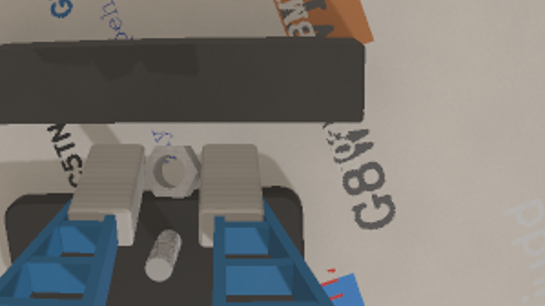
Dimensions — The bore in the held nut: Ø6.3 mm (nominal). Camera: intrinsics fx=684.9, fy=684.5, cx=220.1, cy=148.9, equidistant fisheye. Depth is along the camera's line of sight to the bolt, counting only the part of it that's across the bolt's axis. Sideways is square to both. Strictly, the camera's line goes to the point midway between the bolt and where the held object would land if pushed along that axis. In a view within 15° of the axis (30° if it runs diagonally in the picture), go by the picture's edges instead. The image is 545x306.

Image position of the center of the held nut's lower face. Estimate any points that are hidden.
(177, 170)
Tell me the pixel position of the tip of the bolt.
(158, 269)
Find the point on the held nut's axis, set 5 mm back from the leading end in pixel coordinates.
(169, 171)
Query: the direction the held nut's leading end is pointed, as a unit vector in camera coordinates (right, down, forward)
[0.25, -0.02, 0.97]
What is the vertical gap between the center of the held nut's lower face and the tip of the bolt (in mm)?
7.1 mm
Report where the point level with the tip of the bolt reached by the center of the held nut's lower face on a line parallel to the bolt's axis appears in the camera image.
(182, 160)
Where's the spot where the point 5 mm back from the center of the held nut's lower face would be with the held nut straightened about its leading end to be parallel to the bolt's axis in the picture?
(173, 177)
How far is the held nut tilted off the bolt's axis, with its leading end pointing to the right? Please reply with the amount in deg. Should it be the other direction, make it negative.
14
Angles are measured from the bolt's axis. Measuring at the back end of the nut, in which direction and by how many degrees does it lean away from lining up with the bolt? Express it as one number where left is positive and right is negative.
+14°
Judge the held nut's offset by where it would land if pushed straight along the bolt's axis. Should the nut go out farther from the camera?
Yes
